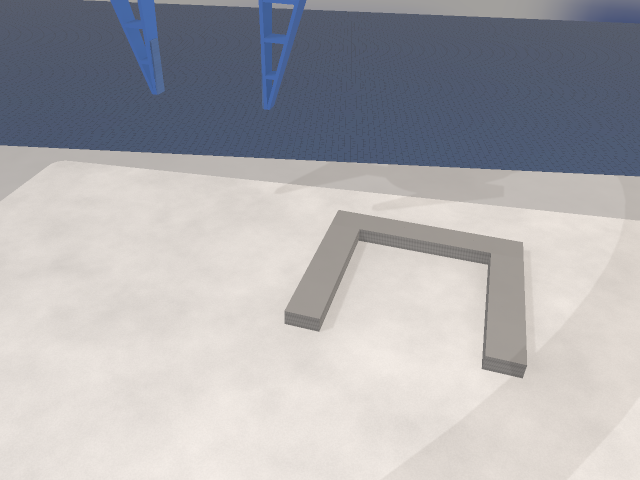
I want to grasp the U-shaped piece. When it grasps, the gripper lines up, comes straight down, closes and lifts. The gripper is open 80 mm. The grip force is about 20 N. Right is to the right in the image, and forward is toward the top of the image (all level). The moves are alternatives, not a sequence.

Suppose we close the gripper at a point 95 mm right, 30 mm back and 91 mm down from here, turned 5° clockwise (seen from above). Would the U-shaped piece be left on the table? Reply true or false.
true

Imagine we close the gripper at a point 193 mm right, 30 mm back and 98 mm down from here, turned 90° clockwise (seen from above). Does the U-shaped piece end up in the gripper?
Yes.

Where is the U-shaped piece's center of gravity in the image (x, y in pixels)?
(417, 267)

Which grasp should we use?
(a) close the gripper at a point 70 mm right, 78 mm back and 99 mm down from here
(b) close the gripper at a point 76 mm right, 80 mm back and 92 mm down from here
(a)
